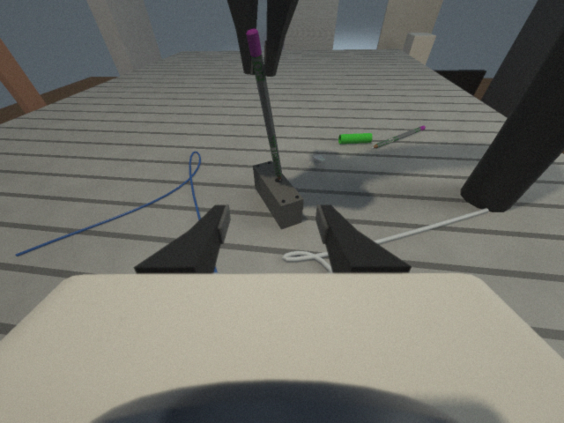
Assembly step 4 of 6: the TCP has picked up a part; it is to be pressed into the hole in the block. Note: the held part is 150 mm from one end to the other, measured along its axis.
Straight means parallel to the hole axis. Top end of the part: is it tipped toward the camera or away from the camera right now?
toward

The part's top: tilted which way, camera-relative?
Toward the camera.

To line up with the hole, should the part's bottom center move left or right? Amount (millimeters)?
left, 2 mm

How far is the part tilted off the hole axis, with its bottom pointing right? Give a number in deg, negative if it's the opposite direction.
7

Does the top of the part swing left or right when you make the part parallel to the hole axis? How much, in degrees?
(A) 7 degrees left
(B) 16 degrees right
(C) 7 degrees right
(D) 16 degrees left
C

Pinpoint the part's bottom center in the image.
(280, 180)

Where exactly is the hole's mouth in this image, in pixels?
(278, 180)

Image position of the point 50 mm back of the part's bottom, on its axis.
(273, 147)

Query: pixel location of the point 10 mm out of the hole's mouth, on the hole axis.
(278, 173)

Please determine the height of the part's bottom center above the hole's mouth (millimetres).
2 mm

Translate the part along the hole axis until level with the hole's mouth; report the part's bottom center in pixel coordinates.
(280, 181)
